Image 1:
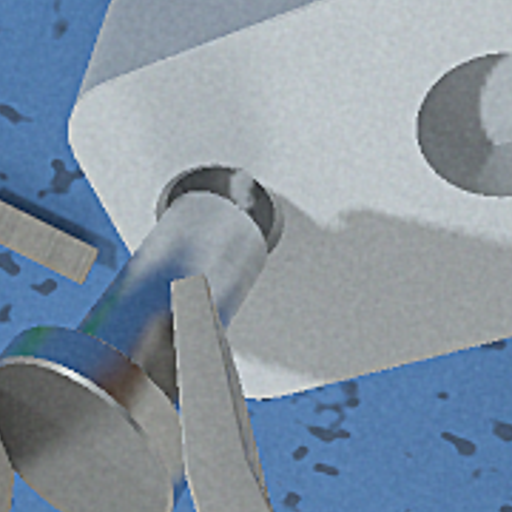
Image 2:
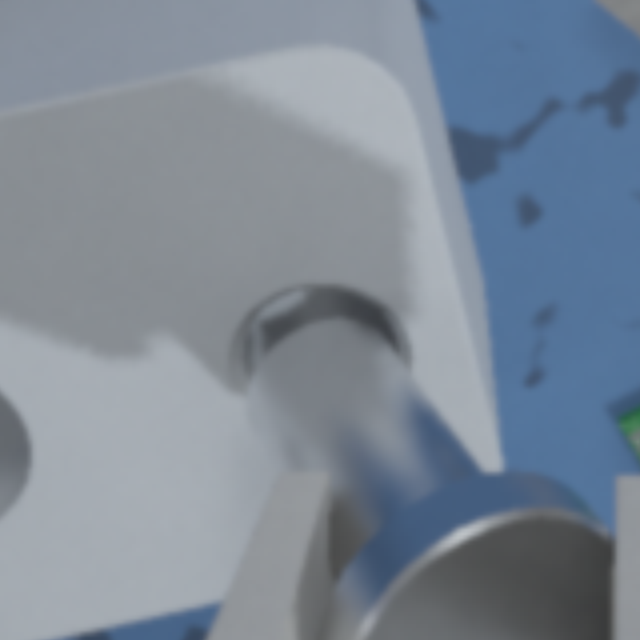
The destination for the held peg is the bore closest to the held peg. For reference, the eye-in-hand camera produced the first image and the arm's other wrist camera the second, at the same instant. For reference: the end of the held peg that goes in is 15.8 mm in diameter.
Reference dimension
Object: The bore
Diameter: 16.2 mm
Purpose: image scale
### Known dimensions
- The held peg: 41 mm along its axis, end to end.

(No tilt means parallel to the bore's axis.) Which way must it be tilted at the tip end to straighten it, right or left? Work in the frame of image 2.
right
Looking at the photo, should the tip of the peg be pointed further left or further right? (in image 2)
It should be pointed further right.
